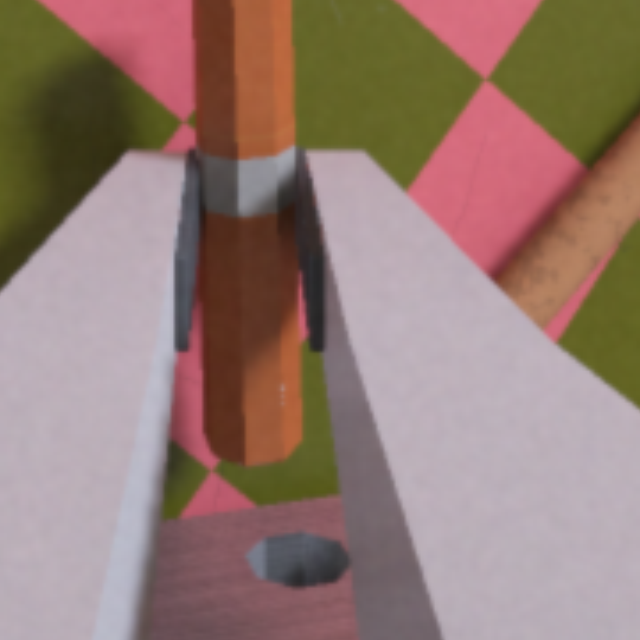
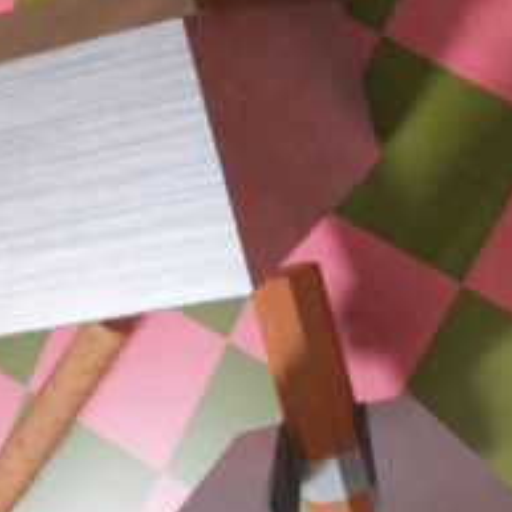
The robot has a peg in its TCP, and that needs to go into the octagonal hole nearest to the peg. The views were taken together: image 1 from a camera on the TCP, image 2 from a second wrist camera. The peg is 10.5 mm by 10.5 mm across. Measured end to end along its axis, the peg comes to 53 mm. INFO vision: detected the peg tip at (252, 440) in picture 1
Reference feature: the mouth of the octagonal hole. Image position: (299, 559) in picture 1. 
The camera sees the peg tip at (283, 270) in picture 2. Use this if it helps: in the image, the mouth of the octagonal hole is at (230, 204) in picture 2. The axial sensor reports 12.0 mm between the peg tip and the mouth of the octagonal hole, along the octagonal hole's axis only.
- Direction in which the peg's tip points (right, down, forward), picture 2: [-0.26, -0.97, 0.02]
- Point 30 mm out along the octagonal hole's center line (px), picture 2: (278, 391)
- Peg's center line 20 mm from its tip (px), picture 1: (248, 265)
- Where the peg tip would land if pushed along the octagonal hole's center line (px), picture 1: (253, 552)
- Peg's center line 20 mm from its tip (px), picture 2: (316, 397)

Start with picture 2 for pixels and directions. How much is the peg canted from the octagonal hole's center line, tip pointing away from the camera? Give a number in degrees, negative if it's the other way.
8

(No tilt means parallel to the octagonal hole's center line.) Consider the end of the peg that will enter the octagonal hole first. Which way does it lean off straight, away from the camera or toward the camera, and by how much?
Away from the camera, 8°
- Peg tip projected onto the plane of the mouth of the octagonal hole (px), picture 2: (263, 195)
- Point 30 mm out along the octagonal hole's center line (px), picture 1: (296, 279)
